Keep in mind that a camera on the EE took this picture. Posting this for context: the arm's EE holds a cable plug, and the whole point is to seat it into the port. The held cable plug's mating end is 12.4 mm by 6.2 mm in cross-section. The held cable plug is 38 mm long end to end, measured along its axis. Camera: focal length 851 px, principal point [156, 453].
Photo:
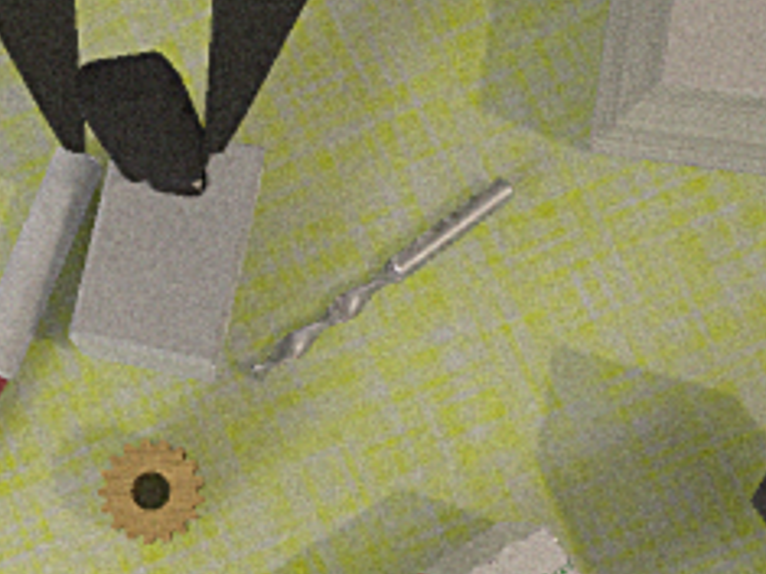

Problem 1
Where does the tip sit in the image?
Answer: [173, 174]
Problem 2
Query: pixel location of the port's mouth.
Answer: [177, 177]
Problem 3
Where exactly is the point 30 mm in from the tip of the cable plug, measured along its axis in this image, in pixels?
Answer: [133, 101]
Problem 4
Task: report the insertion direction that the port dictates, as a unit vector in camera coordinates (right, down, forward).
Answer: [0.07, 0.07, 0.99]
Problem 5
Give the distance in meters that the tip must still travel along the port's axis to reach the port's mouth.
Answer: 0.001 m
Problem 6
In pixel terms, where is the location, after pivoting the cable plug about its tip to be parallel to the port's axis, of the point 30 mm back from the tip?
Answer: [165, 107]
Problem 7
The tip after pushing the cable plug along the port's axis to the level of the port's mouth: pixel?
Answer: [174, 176]
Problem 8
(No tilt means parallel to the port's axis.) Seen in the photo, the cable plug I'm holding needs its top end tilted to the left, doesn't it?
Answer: No
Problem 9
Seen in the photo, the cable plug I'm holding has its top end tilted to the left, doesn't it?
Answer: Yes
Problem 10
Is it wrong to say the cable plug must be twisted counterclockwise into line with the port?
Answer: Yes
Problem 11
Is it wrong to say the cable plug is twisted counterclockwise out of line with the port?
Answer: No
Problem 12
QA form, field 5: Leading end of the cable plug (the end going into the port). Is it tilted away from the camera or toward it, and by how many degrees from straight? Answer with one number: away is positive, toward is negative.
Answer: -4°
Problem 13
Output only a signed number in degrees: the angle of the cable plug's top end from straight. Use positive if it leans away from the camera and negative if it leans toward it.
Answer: 4
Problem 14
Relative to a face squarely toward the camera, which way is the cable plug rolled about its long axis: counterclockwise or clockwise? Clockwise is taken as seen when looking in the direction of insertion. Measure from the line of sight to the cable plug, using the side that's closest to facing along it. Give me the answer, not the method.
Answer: Clockwise
